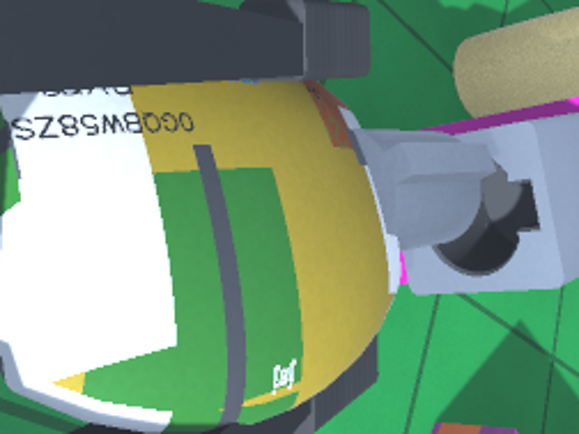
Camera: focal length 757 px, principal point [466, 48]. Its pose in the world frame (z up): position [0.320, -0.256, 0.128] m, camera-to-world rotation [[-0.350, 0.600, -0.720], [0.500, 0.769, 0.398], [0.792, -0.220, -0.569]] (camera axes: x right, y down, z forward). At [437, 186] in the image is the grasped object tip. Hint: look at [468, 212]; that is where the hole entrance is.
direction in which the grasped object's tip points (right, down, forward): [0.54, 0.11, 0.83]
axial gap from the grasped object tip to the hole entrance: 7 mm
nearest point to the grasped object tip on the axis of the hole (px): [440, 221]
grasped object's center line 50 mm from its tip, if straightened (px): [134, 262]
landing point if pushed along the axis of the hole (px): [465, 179]

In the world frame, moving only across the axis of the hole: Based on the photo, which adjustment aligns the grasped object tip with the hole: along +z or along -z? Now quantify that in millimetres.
-z, 1 mm

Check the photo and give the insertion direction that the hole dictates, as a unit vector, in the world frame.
[-0.79, 0.61, 0.00]

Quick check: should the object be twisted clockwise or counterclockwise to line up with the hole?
clockwise

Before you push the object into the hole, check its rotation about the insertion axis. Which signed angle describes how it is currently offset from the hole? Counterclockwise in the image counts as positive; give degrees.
+16°

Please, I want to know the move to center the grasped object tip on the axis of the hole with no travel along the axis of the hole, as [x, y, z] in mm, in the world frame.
[3.2, 4.2, -0.6]

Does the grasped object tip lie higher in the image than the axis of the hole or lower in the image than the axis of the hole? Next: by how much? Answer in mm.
higher, 5 mm

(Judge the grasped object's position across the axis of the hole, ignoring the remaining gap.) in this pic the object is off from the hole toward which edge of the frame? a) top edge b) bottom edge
a

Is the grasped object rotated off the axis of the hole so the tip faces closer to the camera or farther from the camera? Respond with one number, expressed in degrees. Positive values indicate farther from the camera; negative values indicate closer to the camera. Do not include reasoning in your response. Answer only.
5

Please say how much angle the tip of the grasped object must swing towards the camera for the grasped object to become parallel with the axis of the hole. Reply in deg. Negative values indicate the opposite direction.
5
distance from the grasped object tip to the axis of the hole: 5 mm
